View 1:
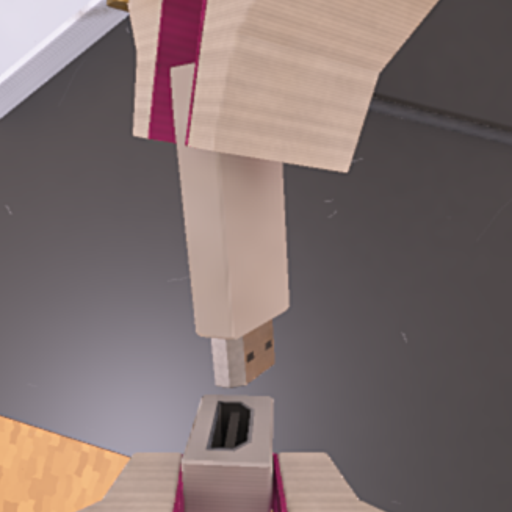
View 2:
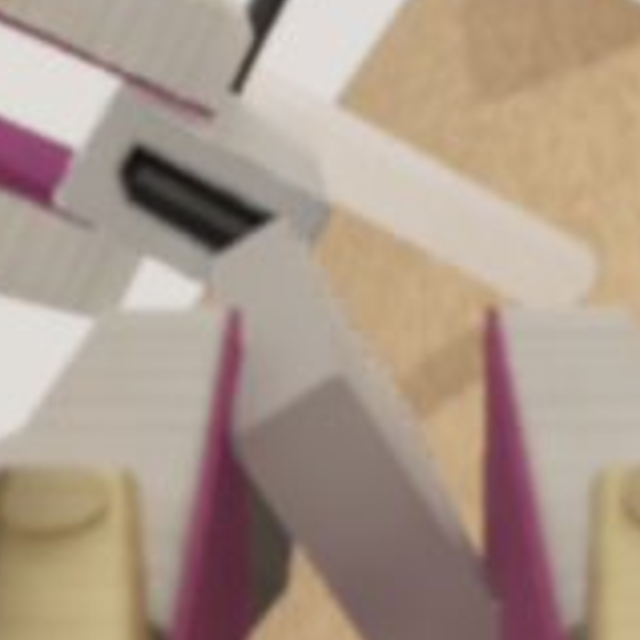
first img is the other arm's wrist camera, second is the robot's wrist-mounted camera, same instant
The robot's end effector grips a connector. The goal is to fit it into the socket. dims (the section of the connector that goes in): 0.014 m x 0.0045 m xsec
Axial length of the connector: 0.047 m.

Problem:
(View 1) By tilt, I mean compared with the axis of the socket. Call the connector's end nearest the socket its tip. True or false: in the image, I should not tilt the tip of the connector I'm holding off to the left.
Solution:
False
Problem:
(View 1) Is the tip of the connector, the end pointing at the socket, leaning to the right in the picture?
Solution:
Yes
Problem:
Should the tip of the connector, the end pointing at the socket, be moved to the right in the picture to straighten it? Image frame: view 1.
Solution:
No
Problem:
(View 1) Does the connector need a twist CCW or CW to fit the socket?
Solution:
It needs a 27° twist CCW.
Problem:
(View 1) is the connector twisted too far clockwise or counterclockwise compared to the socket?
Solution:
clockwise
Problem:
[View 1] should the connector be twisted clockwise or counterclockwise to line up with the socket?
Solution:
counterclockwise
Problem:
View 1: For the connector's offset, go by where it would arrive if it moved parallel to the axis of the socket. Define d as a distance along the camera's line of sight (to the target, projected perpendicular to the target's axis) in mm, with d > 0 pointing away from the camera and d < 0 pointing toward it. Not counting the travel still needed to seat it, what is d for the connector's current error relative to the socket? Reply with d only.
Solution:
12
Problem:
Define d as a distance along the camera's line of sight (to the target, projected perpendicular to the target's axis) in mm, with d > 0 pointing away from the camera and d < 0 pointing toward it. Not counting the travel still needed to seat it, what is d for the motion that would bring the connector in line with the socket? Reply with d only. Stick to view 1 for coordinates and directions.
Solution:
-12
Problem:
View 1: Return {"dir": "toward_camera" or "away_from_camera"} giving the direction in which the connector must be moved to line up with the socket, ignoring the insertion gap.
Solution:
{"dir": "toward_camera"}
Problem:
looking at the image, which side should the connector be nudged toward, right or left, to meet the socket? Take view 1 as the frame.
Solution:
left
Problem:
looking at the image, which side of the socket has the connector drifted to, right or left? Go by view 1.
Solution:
right
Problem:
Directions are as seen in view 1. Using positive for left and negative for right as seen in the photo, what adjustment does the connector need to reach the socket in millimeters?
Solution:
+3 mm
